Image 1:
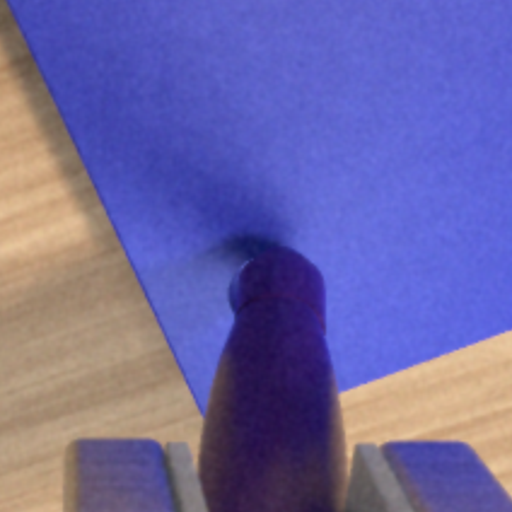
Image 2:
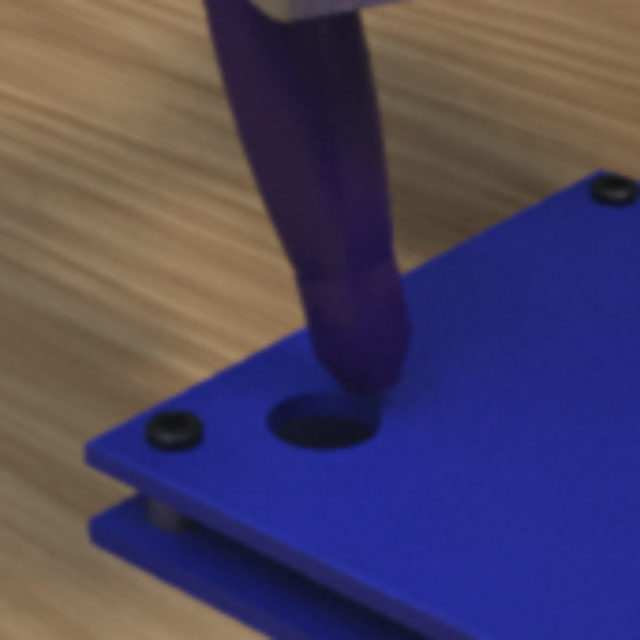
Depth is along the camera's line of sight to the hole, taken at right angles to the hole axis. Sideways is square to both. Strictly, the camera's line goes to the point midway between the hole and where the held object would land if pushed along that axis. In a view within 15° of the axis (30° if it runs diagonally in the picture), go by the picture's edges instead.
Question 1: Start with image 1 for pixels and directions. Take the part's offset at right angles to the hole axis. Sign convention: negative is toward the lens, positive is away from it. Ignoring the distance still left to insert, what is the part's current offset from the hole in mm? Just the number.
-4.1
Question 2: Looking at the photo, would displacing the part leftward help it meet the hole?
Yes
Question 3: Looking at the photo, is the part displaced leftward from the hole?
No
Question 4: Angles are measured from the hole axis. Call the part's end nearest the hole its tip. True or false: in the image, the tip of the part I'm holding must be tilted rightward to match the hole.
False
